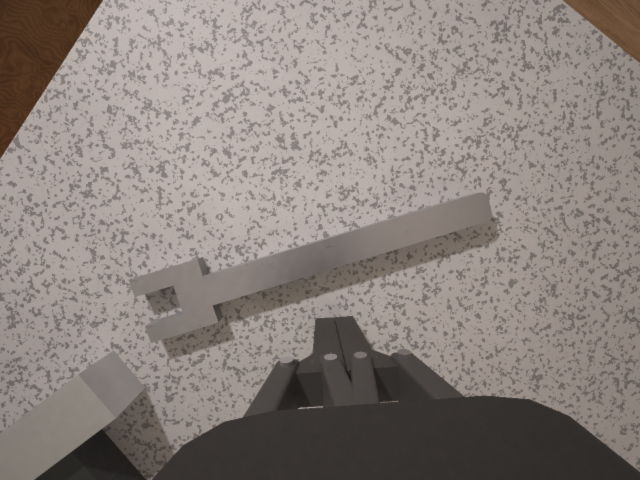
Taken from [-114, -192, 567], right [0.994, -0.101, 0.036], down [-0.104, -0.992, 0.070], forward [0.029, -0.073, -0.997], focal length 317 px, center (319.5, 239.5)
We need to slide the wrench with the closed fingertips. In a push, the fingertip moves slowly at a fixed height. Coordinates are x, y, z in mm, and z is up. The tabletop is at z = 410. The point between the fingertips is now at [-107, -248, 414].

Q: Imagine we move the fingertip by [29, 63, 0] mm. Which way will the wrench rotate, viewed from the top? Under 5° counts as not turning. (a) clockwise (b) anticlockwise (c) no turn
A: b
